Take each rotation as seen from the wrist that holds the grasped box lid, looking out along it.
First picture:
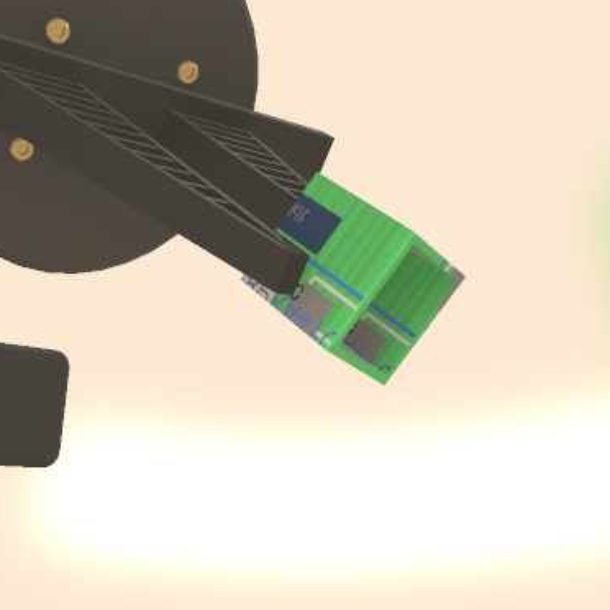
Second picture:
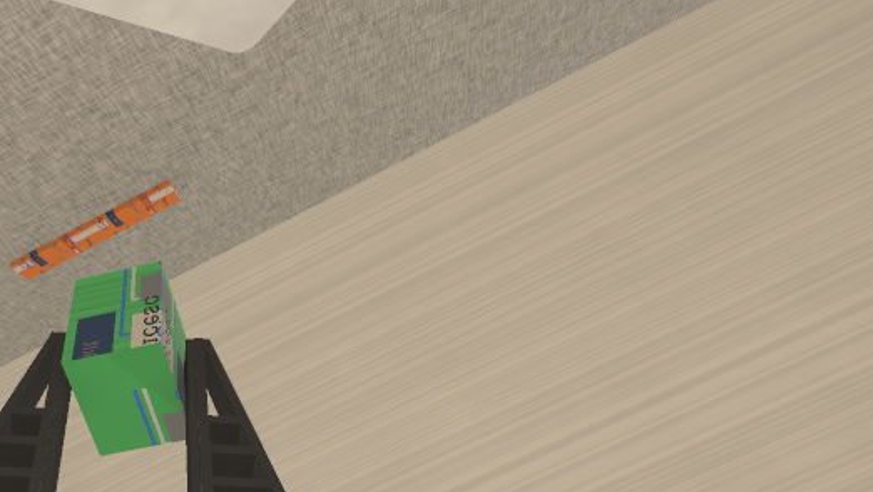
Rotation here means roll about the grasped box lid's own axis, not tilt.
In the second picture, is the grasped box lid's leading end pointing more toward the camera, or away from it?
Away
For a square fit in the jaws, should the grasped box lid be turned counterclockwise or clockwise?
Clockwise
